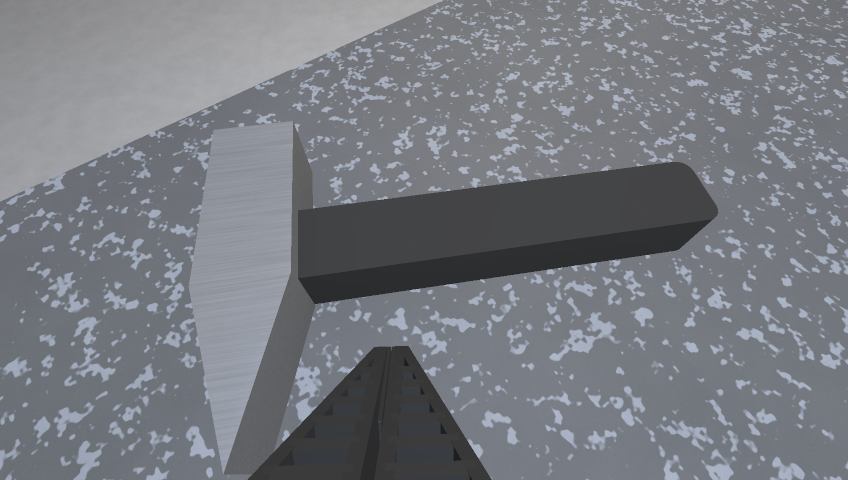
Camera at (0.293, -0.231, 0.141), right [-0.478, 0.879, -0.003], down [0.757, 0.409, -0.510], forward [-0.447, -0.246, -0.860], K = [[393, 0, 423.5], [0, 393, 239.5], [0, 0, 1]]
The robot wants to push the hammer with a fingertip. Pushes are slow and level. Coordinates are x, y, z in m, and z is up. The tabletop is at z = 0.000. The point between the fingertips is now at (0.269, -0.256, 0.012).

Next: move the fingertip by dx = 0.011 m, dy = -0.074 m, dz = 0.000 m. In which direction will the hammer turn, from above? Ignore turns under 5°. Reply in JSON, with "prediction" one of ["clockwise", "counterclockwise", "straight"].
{"prediction": "clockwise"}
